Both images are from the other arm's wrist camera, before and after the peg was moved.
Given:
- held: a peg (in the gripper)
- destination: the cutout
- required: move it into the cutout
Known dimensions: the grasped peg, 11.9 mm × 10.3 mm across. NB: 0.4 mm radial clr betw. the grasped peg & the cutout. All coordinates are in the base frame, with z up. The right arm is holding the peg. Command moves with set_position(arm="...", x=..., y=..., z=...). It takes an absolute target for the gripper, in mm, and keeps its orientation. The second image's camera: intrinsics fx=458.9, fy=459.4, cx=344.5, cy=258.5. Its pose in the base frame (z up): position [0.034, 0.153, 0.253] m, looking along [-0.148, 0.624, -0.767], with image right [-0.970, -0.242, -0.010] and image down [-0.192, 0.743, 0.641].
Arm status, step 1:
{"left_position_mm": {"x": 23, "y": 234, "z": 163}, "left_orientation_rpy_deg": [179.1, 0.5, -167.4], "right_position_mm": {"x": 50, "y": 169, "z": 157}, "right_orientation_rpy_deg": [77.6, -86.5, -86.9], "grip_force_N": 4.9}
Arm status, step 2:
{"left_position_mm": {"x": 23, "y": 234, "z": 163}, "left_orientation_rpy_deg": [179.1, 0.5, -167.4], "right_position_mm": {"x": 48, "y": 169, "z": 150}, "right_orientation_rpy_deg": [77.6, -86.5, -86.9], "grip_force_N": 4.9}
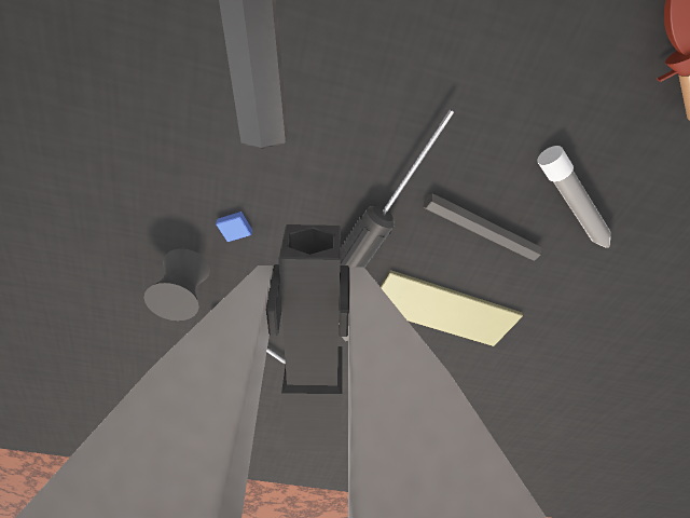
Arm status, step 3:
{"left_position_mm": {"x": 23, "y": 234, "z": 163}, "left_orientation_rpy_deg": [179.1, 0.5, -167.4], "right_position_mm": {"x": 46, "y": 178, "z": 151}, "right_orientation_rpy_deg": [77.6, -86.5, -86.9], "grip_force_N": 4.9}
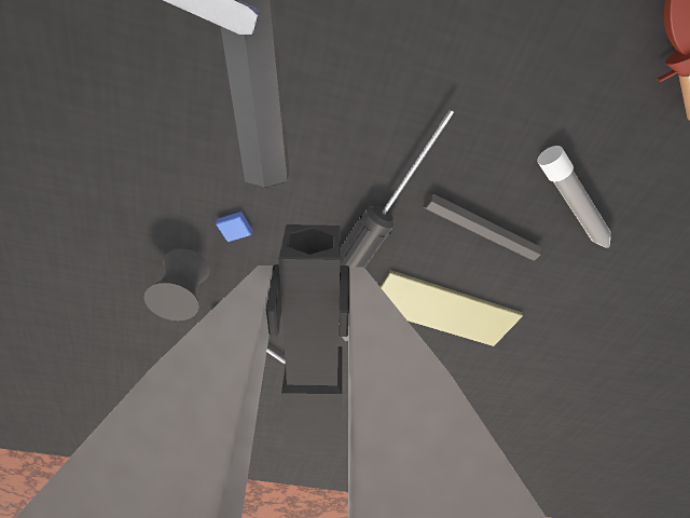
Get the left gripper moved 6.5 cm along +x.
set_position(arm="left", x=88, y=234, z=163)

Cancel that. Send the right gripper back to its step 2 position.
set_position(arm="right", x=48, y=169, z=150)
